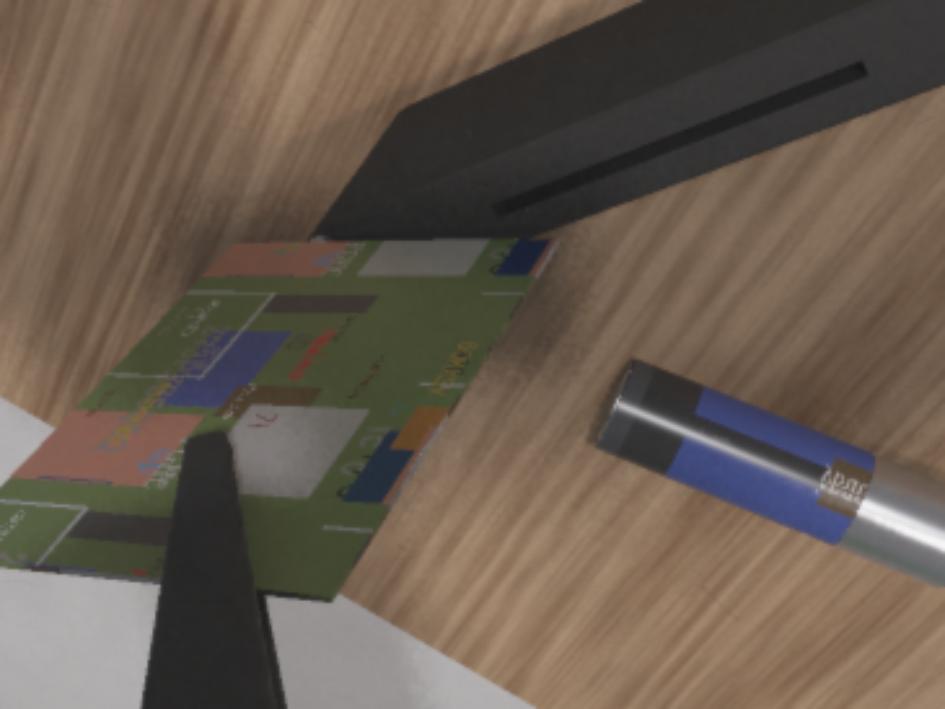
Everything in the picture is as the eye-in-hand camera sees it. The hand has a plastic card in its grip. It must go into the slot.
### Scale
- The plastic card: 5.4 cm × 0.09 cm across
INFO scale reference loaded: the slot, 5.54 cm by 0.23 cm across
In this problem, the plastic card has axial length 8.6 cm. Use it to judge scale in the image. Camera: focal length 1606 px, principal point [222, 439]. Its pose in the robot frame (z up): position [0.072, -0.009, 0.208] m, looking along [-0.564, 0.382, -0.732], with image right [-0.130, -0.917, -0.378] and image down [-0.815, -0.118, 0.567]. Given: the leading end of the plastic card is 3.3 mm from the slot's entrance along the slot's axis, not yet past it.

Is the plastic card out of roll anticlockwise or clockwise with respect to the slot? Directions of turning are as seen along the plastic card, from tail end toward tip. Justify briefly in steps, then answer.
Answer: Across its tip, its midline runs from [242, 245] to [550, 240]
Matched to the slot, that would run from [261, 290] to [533, 188]
So it's rolled about 19° clockwise
Final answer: clockwise
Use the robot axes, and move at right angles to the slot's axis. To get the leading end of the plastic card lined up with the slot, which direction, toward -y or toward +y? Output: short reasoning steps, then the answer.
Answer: Move to the right ≈ 29.1 mm, along [-0.44, -0.90, 0.00]
Move further from the camera ≈ -33.2 mm, along [-0.90, 0.44, 0.00]
y: 29.1 × -0.9 + -33.2 × 0.44 = -40.8 mm
Final answer: -y
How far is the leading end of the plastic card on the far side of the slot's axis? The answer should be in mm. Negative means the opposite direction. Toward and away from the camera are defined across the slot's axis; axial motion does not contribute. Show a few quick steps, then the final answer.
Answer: Tip at [388, 242], slot at [666, 145]
Gap along the axis ≈ 3.3 mm
Pushed straight in, it lands at [394, 232]
Its miss has a component of 200.1 px further from the camera
Scale that way ≈ 6.02 px/mm
Offset = 200.1 / 6.02 = 33.2 mm
Final answer: 33.2
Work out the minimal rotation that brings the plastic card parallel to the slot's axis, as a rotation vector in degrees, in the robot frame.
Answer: [3, -1, 0]
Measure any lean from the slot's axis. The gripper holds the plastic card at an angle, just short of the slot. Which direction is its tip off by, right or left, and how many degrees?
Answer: Right, 4 degrees
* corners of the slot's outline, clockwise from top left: [491, 205], [861, 60], [868, 76], [498, 217]
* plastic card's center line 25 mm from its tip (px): [325, 321]
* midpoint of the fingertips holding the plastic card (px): [215, 462]
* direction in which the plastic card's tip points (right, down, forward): [0.44, -0.54, 0.72]
